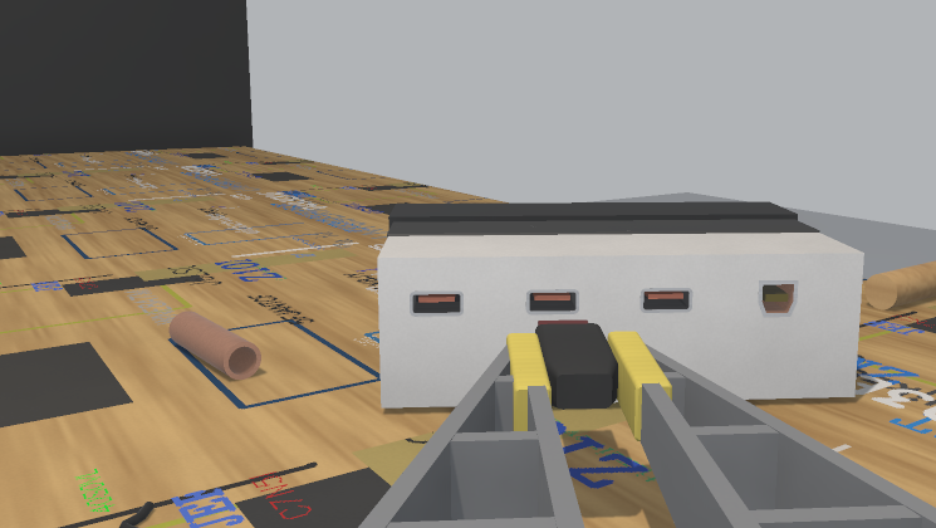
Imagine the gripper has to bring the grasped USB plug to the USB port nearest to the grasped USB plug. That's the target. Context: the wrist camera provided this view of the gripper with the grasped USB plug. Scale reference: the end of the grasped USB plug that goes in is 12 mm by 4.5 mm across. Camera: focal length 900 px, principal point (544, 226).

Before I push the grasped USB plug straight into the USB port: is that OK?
Yes. It's lined up and straight, so guide it straight in.
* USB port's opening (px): (552, 301)
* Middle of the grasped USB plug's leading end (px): (562, 328)
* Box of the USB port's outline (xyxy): [529, 292, 576, 311]
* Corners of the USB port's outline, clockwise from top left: (529, 293), (576, 292), (575, 310), (529, 311)
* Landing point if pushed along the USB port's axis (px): (552, 301)
